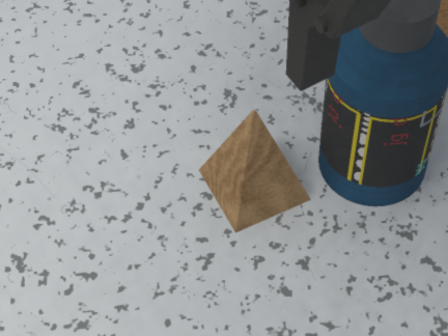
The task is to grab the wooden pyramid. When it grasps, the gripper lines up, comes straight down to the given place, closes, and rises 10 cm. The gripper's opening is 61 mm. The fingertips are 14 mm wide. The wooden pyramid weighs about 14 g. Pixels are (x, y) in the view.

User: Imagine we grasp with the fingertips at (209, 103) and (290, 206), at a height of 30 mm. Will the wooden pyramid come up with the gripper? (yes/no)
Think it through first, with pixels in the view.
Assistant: Way in: clear.
The fingers overlap it by 21 mm from their tips.
Width at the pads: 15 mm
Once gripped, the pads press on it about 20° from head-on.
Weight: about 14 g
Center of mass: (254, 167), 3 mm horizontally from the middle of where it's gripped
The pads can hold that.
Answer: yes
